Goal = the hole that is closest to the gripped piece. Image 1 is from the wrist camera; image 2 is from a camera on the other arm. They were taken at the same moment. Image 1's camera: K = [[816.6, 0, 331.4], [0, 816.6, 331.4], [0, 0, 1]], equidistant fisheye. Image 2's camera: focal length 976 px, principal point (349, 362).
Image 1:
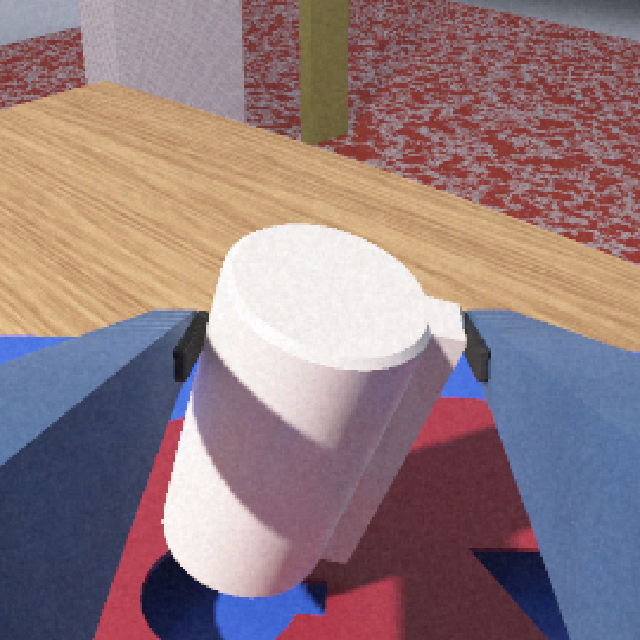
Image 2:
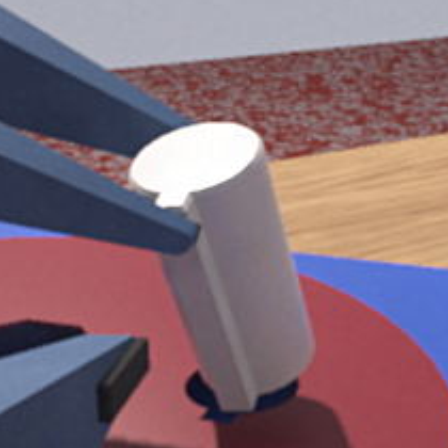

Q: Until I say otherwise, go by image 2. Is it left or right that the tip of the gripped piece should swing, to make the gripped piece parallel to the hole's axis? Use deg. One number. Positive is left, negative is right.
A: 12
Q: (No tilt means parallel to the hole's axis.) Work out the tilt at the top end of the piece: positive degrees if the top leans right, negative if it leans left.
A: -12°
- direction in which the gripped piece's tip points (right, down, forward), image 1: [-0.28, 0.73, 0.63]
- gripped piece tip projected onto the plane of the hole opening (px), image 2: (259, 395)
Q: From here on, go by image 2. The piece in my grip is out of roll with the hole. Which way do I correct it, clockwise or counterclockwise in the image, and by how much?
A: Clockwise, by 3°.
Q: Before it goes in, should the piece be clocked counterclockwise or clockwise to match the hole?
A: clockwise
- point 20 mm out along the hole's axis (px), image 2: (239, 322)
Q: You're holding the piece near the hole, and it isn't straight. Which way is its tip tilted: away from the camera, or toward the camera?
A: away
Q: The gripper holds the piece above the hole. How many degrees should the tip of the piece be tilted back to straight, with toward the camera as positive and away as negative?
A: +13°
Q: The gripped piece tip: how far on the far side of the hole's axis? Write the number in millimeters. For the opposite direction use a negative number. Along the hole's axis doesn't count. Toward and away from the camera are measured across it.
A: -6.8
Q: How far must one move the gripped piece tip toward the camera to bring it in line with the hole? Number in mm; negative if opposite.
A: -6.8
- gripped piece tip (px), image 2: (258, 357)
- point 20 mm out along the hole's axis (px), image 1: (210, 525)
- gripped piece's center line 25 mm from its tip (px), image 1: (270, 453)
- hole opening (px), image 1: (219, 591)
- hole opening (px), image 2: (242, 384)
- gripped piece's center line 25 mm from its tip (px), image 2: (235, 287)
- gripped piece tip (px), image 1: (242, 530)
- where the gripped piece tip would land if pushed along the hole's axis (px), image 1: (246, 568)
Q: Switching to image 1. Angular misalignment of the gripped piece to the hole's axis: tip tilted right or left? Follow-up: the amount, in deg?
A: 15° left
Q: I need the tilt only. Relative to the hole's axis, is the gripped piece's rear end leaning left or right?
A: right
